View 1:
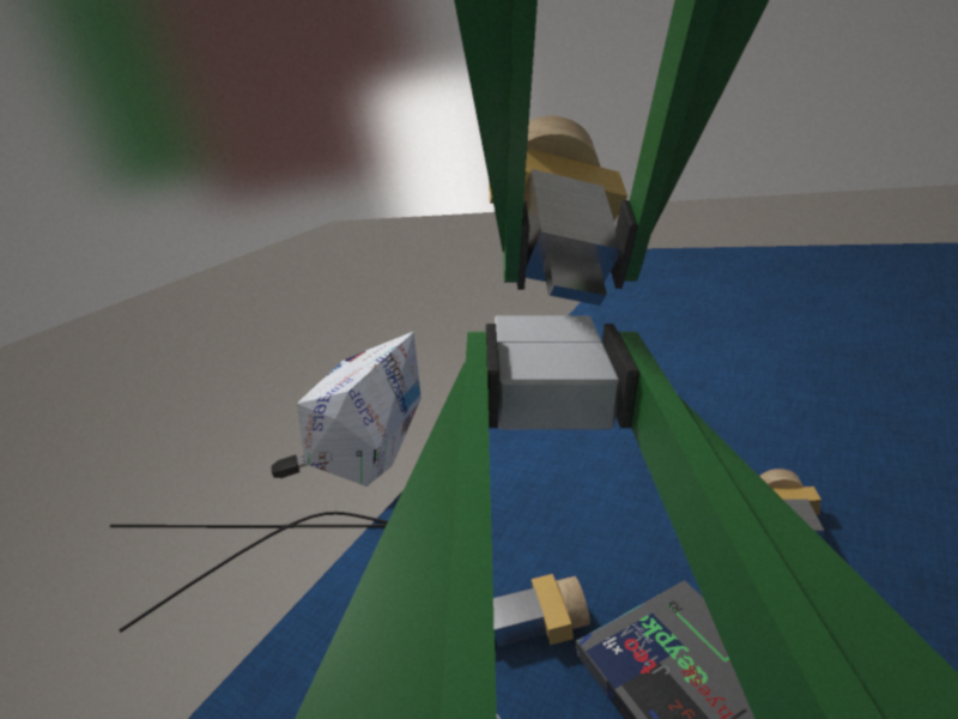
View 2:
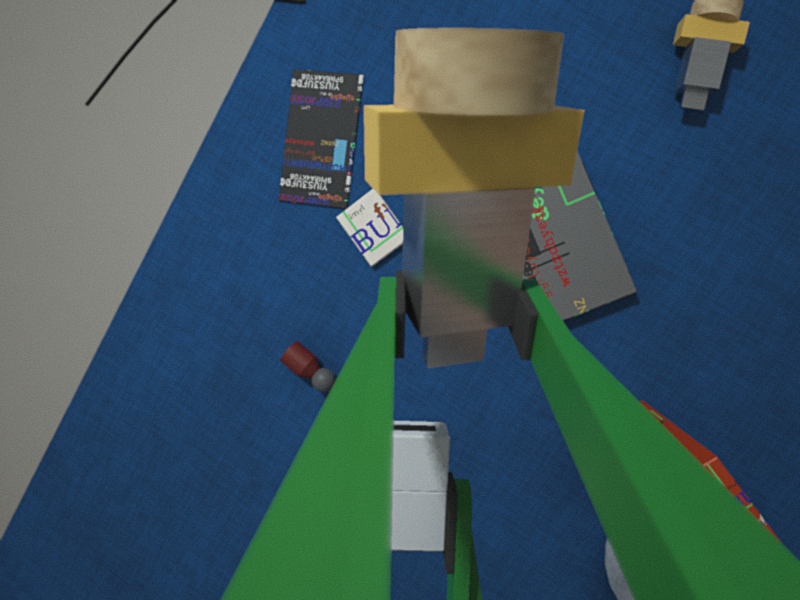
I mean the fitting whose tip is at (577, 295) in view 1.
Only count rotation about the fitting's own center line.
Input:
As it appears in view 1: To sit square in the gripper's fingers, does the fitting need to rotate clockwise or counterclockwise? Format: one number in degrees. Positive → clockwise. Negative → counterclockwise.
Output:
-15.0

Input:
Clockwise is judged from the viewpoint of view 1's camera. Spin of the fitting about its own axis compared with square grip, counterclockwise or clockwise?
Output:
clockwise

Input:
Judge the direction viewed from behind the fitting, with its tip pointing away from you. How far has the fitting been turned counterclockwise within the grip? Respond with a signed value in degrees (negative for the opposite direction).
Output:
15.0

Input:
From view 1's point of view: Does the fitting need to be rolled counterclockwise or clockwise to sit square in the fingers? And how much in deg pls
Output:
counterclockwise, 15.0°
